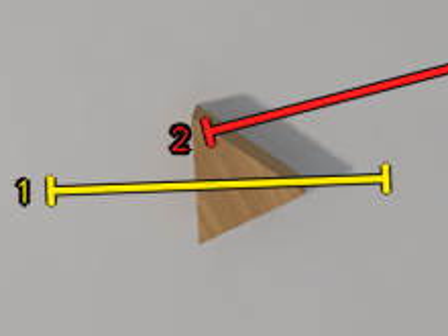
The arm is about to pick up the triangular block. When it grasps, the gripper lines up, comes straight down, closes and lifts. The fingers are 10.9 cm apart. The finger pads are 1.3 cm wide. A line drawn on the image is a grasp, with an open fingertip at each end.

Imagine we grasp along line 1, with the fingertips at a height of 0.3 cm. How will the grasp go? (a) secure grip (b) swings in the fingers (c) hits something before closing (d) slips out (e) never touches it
a
